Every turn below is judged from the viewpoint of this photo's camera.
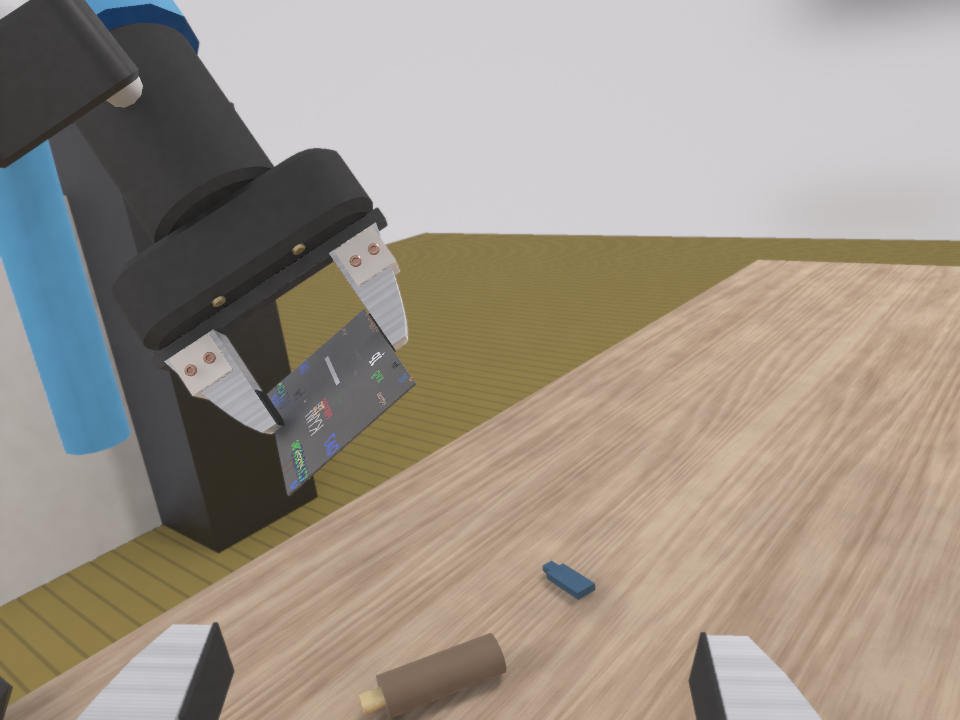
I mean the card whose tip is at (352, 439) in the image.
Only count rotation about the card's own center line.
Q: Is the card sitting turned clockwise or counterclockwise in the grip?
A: counterclockwise
